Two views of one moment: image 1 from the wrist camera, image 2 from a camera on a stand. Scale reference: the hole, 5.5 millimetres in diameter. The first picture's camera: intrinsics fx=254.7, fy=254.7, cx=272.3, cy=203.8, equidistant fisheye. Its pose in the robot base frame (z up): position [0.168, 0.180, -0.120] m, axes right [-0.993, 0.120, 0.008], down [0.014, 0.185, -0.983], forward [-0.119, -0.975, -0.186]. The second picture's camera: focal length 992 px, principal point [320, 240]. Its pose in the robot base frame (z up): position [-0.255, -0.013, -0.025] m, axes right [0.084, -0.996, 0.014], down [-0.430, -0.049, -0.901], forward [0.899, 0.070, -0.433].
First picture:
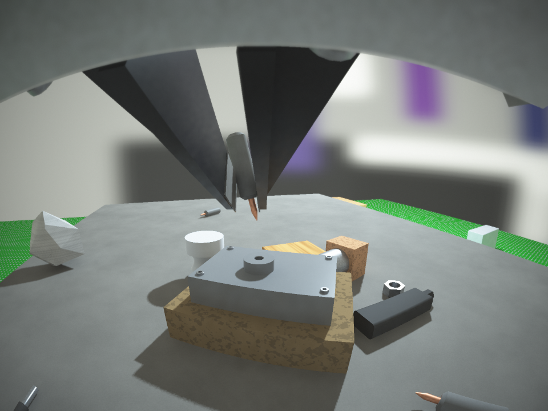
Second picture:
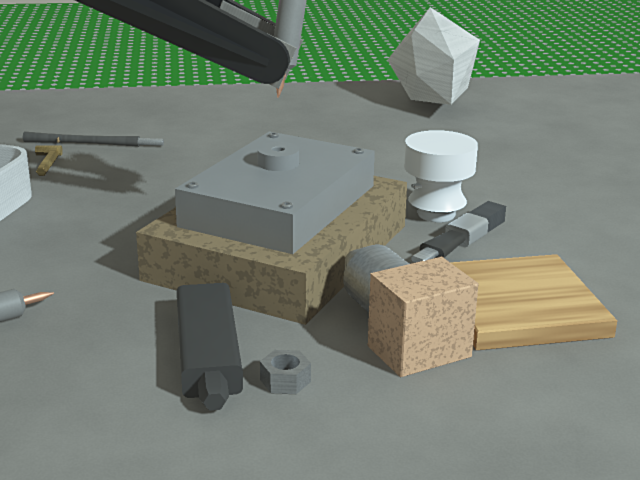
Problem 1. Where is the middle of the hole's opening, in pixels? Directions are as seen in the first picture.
[258, 257]
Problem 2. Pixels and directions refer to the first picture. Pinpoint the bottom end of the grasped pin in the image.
[256, 220]
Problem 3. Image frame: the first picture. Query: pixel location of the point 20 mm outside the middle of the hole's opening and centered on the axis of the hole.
[258, 225]
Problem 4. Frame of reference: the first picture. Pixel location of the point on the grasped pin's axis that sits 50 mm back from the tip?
[235, 136]
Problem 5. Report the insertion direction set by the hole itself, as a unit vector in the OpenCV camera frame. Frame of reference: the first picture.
[-0.01, 0.98, 0.19]
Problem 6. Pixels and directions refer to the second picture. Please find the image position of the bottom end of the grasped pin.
[277, 97]
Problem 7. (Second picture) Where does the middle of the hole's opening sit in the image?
[278, 148]
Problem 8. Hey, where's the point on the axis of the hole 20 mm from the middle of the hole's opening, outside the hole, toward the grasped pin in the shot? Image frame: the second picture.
[278, 105]
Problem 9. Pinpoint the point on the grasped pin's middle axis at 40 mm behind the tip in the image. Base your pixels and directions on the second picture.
[292, 5]
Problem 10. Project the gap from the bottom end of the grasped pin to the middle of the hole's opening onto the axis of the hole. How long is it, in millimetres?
23 mm
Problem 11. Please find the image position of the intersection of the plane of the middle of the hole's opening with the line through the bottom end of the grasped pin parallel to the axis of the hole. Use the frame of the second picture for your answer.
[278, 148]
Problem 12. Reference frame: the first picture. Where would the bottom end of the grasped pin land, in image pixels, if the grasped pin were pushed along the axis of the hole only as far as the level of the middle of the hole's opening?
[257, 258]
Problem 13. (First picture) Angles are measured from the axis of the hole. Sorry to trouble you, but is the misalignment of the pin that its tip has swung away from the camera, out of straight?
No
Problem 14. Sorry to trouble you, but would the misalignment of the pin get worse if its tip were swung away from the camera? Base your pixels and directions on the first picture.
No
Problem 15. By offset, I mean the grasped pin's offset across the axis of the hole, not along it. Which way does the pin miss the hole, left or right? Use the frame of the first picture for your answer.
left
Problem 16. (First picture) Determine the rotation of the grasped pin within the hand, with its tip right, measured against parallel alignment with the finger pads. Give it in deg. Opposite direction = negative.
14.6
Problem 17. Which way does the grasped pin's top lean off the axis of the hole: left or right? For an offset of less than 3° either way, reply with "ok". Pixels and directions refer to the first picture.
Left
